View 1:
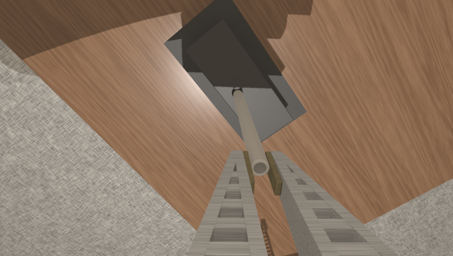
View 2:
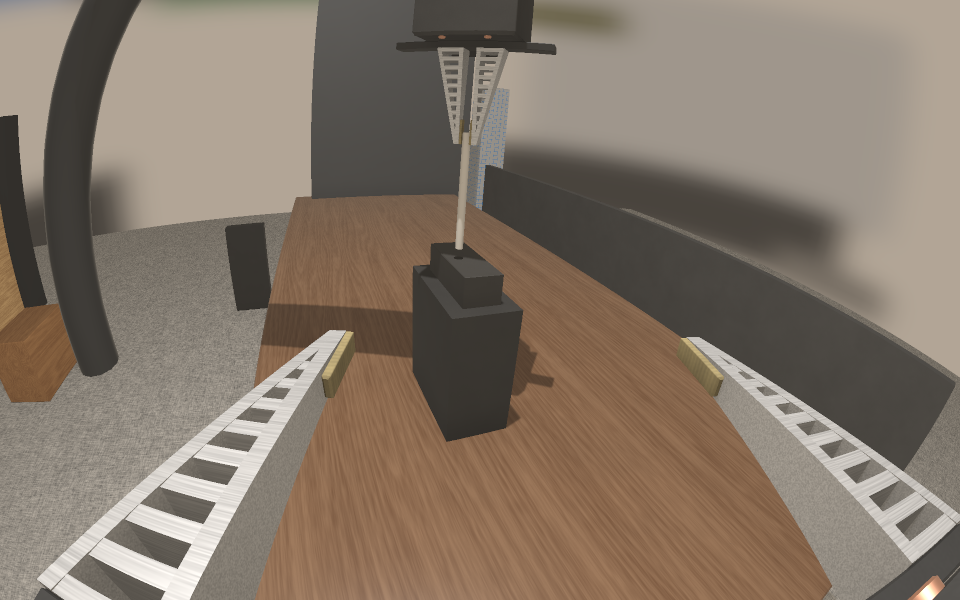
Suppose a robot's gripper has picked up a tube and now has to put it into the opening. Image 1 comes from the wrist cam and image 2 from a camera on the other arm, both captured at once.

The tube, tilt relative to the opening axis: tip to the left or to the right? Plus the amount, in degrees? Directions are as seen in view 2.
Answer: 0.0 degrees
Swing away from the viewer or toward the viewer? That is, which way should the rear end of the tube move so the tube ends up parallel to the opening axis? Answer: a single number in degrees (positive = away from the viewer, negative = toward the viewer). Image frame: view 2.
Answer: 0.0
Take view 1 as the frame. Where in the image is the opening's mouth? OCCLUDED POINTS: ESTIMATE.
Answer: (237, 92)
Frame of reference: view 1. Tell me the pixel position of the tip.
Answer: (237, 94)
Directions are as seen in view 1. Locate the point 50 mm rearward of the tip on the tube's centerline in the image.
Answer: (245, 120)
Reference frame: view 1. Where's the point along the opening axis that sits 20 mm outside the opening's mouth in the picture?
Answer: (239, 100)
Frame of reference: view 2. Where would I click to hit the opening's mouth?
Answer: (458, 257)
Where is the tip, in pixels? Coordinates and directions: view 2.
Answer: (459, 248)
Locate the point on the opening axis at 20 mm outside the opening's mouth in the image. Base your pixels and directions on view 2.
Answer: (459, 234)
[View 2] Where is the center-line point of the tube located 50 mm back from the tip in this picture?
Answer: (463, 188)
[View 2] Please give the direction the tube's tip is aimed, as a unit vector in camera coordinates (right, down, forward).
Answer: [-0.08, 0.91, 0.41]
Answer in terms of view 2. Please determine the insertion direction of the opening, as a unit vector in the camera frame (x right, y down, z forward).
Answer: [-0.08, 0.91, 0.41]
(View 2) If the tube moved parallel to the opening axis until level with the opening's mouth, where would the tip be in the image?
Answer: (458, 257)
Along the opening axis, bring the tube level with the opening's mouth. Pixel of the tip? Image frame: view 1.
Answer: (237, 91)
